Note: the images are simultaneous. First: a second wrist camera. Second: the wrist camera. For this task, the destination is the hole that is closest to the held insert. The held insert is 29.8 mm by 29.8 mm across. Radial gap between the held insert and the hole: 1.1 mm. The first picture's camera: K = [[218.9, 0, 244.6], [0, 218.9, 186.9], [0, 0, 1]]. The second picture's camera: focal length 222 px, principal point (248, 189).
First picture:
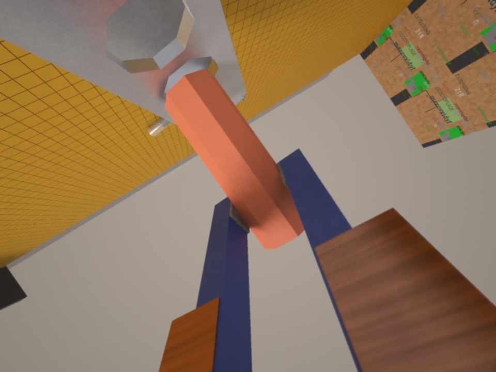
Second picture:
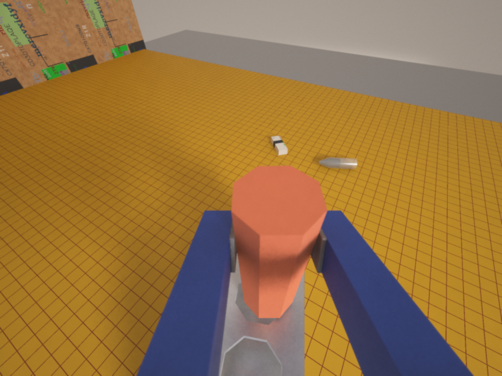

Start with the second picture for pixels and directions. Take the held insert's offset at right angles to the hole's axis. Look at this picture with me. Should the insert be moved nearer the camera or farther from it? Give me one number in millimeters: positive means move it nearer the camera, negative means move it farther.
+1.8 mm
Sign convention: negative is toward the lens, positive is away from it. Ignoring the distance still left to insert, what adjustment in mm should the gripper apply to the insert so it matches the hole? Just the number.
-1.8
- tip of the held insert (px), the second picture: (267, 291)
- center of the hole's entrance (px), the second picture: (260, 295)
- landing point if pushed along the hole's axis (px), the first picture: (187, 87)
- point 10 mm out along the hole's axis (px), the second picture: (261, 289)
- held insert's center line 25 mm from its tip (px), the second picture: (269, 276)
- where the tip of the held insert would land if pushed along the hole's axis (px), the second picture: (267, 293)
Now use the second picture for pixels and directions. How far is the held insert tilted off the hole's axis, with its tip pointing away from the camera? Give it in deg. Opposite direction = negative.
1
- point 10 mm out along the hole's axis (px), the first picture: (202, 97)
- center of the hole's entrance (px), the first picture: (191, 81)
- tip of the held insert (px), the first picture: (190, 92)
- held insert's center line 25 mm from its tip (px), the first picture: (216, 129)
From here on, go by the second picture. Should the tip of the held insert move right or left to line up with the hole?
left
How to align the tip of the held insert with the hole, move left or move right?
left
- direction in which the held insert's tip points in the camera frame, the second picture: [0.03, 0.68, 0.73]
